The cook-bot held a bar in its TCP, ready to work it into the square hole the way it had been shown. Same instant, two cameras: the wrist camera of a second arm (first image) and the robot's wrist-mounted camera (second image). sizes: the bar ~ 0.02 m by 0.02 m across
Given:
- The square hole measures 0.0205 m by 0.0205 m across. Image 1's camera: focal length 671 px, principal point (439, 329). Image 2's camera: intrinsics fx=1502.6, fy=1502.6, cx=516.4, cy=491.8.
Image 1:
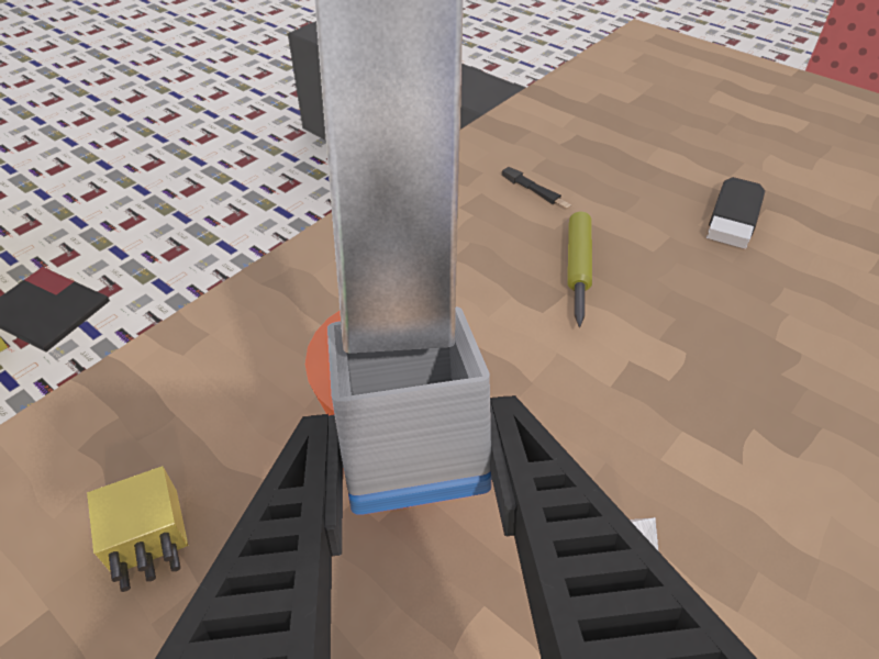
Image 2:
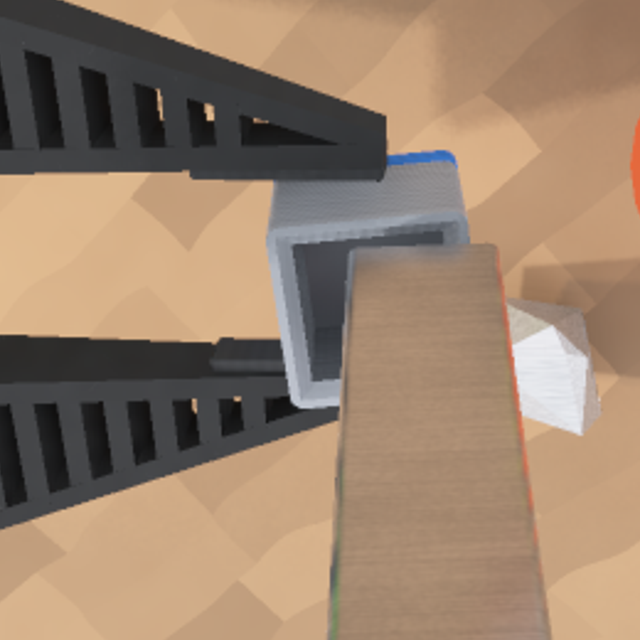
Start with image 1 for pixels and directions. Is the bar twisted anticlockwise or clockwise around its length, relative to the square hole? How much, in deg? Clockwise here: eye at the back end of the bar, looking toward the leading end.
3° clockwise
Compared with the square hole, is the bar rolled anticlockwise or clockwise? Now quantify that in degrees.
3° clockwise
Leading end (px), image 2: (426, 313)
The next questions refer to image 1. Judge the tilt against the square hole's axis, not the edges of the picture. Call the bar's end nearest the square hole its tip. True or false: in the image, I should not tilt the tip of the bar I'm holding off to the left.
True
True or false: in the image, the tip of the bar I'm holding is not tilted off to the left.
False
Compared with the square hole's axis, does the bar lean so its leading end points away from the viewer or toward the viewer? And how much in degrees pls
1° away
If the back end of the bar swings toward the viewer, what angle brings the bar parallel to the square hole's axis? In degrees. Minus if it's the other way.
-1
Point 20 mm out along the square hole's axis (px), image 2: (379, 378)
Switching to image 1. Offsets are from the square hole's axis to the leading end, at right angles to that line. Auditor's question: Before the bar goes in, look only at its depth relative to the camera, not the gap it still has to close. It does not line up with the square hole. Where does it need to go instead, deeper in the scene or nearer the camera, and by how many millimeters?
Nearer the camera, 7 mm
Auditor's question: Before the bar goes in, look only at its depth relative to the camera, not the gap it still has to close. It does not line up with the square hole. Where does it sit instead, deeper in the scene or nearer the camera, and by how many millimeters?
Deeper in the scene, 7 mm
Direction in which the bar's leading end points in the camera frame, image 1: [-0.01, 0.85, 0.53]
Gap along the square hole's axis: 2 mm
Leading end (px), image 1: (396, 321)
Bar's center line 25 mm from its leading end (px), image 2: (430, 408)
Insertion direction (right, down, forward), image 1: [0.05, 0.86, 0.51]
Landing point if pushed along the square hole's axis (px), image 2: (425, 306)
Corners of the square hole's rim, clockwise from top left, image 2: (291, 249), (445, 234), (458, 373), (311, 387)
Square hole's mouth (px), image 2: (377, 313)
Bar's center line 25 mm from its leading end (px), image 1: (392, 195)
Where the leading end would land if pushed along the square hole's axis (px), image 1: (397, 331)
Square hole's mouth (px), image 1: (402, 349)
